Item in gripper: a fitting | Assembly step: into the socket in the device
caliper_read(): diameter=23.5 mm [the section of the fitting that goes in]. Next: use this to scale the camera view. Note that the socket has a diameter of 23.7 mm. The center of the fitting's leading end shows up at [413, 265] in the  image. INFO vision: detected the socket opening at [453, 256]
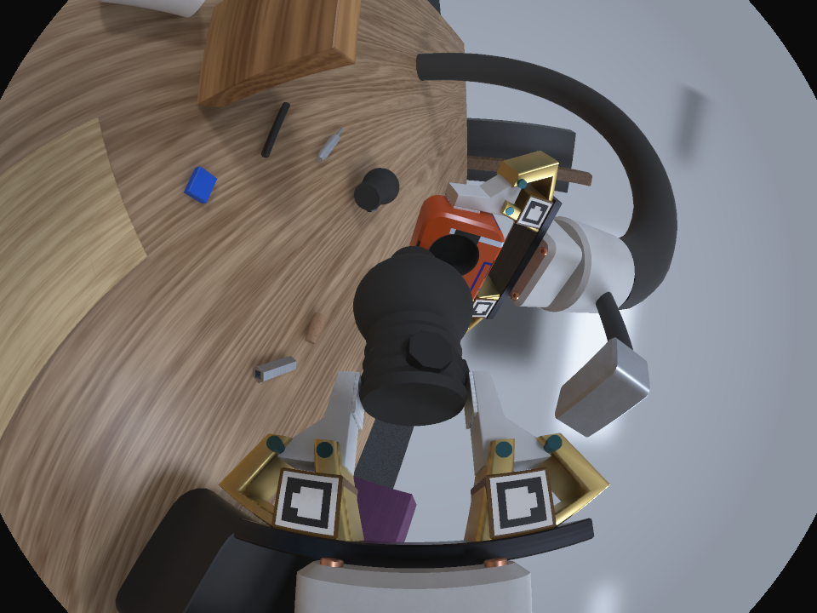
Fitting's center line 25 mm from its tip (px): [413, 301]
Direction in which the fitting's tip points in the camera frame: [0.01, -0.70, 0.71]
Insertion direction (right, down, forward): [0.02, -0.70, 0.71]

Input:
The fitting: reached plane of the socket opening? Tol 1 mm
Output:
Yes
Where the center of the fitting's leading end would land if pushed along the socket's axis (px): [413, 265]
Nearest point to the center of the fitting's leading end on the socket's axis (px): [453, 257]

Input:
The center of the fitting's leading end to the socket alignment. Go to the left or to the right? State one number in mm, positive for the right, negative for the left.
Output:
19.4

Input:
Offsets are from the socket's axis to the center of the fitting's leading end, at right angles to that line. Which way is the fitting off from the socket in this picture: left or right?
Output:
left

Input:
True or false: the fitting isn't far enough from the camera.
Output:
False

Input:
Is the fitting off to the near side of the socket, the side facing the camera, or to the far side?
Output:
far

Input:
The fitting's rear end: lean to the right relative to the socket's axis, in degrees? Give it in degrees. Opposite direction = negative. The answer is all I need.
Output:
1
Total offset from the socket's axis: 19.6 mm
